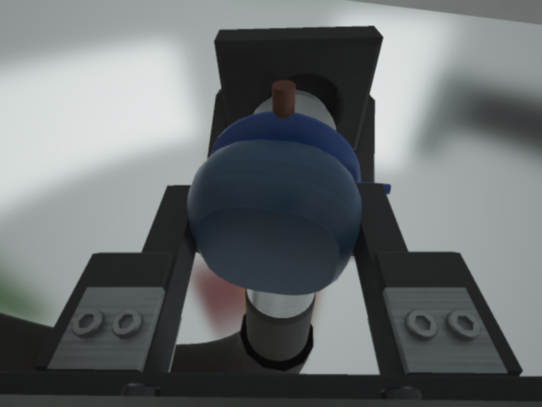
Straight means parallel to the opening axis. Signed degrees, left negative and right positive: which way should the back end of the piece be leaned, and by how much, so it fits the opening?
+9°
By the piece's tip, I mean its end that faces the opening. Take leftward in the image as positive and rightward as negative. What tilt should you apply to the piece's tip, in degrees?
9°
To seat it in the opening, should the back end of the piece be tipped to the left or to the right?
right
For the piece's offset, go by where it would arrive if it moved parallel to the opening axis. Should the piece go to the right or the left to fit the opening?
It should go to the right.
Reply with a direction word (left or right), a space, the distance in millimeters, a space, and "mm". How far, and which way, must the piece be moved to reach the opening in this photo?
right 3.9 mm
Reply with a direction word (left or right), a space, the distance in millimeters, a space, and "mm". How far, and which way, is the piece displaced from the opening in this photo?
left 3.9 mm
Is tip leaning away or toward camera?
away
